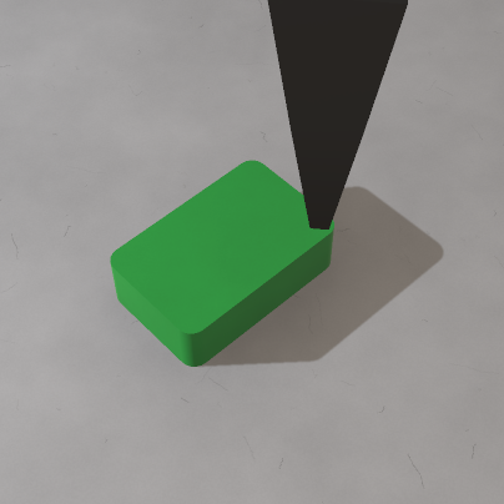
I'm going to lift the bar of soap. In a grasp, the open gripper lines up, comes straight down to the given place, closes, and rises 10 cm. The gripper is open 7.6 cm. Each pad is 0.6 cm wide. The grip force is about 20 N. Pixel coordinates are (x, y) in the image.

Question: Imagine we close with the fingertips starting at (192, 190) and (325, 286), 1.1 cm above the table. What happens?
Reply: It's held firmly, and lifts cleanly.
